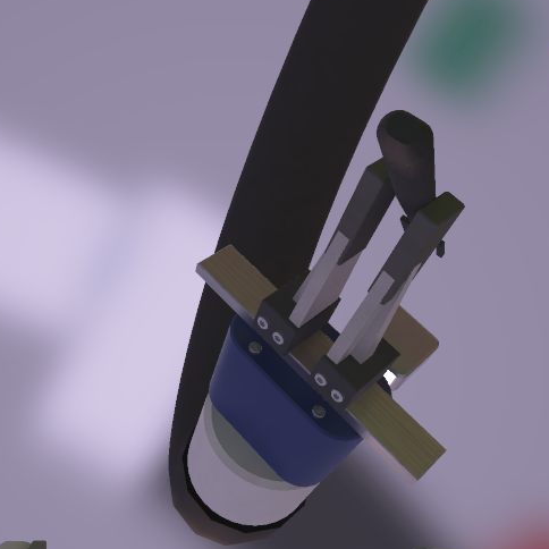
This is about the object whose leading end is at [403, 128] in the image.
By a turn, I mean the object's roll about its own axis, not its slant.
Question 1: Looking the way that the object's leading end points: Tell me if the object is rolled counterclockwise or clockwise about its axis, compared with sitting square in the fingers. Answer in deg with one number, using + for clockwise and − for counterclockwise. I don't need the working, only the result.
7

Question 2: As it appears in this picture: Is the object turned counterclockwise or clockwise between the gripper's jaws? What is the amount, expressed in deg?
counterclockwise, 7 degrees
